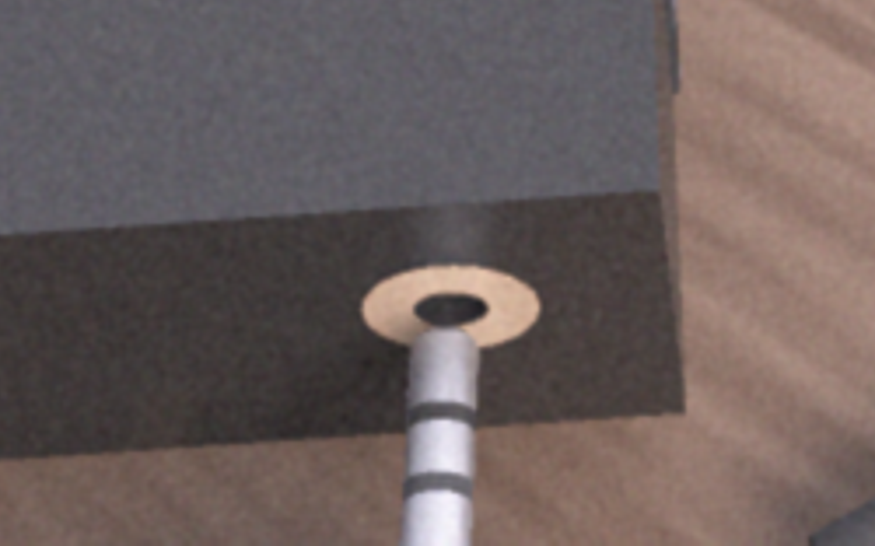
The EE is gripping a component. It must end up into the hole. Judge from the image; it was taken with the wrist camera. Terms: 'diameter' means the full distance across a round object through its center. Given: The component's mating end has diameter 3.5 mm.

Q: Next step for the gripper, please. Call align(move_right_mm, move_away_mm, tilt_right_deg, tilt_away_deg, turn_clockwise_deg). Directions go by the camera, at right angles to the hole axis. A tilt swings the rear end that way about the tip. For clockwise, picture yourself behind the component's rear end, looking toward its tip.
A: align(0.3, -0.1, 0, 0, 0)
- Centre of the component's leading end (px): (445,335)
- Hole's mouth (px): (451,308)
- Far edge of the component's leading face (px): (444,345)
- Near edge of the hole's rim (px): (452,290)
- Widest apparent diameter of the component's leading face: 46 px
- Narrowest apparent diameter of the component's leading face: 21 px
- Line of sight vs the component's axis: 65°
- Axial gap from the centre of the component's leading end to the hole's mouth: 1.4 mm
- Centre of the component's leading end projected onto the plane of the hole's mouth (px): (446,309)
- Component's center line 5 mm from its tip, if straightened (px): (440,430)
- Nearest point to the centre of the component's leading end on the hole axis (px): (450,334)
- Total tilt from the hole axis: 0°
